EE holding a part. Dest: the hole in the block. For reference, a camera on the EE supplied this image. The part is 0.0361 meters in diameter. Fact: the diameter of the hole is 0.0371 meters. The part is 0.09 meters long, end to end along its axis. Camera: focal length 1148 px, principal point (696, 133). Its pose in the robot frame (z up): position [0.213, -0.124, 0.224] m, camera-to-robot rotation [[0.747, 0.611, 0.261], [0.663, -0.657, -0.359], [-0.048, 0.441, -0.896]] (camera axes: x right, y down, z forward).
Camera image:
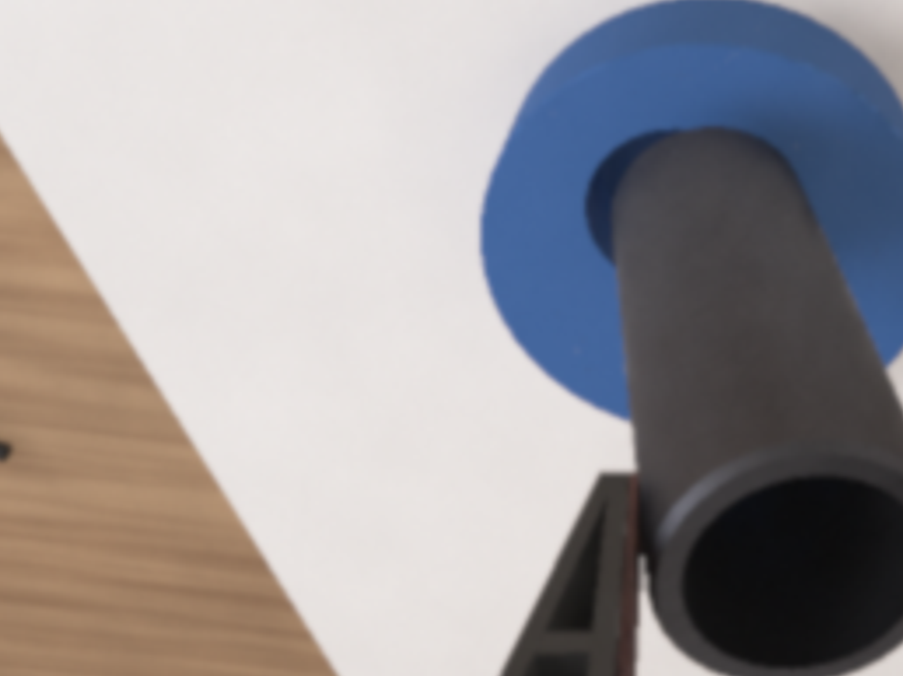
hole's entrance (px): (677, 212)
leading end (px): (709, 216)
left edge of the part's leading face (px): (611, 213)
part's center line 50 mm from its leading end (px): (750, 371)
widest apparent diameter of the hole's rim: 187 px
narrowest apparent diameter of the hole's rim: 161 px
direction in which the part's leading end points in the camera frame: [-0.11, -0.39, 0.92]
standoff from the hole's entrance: 12.9 mm
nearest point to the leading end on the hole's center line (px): (673, 247)
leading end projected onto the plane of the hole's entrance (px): (711, 182)
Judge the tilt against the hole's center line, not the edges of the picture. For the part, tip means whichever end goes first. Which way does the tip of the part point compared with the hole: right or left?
Left
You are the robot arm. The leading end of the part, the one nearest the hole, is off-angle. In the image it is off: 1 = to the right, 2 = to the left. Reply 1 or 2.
2
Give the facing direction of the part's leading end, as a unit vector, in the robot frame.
[-0.08, -0.15, -0.99]
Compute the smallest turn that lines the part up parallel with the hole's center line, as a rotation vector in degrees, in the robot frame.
[9, -5, 0]
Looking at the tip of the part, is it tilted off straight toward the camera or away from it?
Away
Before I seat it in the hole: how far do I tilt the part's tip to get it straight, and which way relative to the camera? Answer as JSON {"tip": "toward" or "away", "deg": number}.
{"tip": "toward", "deg": 4}
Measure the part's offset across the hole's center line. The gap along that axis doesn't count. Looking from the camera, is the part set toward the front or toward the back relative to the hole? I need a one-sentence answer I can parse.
It is set toward the front.
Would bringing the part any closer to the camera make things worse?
Yes
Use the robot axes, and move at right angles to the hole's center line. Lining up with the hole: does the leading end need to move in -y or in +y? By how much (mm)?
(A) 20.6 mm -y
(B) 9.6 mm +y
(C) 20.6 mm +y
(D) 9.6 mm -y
D
